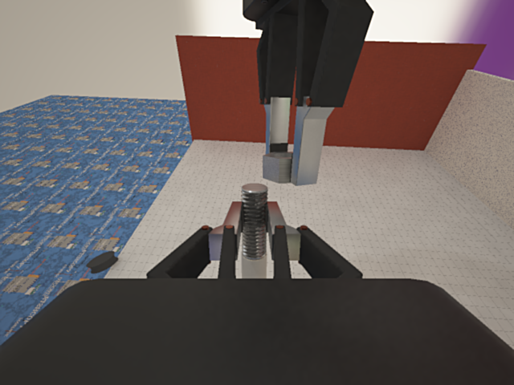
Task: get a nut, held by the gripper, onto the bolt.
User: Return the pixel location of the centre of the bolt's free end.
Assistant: (254, 187)
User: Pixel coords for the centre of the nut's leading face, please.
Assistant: (287, 177)
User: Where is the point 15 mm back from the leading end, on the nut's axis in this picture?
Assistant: (287, 161)
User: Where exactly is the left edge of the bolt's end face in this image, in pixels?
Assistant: (242, 186)
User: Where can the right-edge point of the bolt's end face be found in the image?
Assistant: (267, 187)
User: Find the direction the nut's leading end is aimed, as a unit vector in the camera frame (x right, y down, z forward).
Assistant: [0.01, 0.95, 0.32]
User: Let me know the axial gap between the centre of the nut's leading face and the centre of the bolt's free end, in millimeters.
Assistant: 5
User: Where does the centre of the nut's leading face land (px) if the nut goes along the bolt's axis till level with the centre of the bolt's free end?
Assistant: (286, 182)
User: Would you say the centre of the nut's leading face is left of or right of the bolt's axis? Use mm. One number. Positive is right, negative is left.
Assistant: +28
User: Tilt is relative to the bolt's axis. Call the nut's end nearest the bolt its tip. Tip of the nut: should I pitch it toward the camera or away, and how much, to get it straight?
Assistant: Away, 2°
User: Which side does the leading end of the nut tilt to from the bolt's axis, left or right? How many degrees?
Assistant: 1° right
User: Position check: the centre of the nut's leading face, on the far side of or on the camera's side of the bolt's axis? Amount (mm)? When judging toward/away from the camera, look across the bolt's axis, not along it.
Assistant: Can't tell exactly from this view: probably between 11 mm to the far side and 22 mm to the far side. I'd look again from closer, or from another side.
